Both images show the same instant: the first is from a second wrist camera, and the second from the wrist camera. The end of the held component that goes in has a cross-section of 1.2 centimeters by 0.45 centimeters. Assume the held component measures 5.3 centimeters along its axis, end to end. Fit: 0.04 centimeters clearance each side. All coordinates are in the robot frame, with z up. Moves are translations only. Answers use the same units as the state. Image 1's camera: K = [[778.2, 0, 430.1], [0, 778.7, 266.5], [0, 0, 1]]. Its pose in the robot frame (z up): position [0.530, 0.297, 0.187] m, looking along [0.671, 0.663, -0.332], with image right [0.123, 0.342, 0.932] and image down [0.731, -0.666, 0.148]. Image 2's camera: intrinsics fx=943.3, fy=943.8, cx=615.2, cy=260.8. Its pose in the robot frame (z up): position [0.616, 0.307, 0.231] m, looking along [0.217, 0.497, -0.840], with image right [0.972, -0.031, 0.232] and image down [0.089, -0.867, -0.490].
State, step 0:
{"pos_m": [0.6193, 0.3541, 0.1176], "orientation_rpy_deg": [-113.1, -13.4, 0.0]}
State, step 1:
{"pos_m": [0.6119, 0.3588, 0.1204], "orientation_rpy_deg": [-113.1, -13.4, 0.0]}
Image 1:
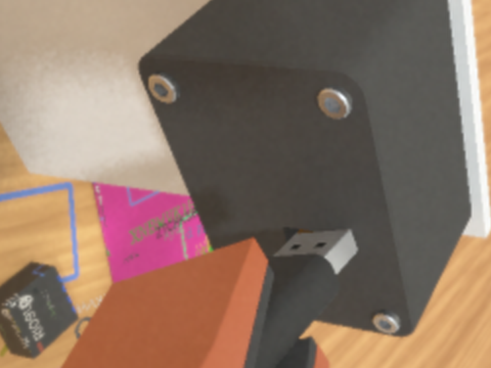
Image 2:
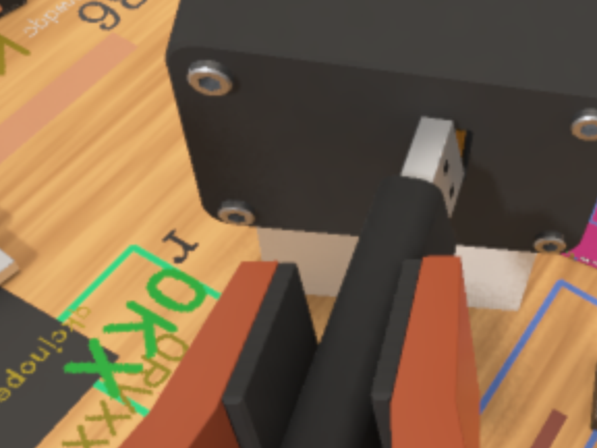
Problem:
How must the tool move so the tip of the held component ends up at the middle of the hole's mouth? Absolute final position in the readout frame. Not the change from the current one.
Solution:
[0.6131, 0.3596, 0.1173]
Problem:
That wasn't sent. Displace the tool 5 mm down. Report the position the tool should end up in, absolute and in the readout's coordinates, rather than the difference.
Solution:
[0.6119, 0.3588, 0.1154]
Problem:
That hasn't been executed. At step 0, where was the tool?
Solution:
[0.6193, 0.3541, 0.1176]
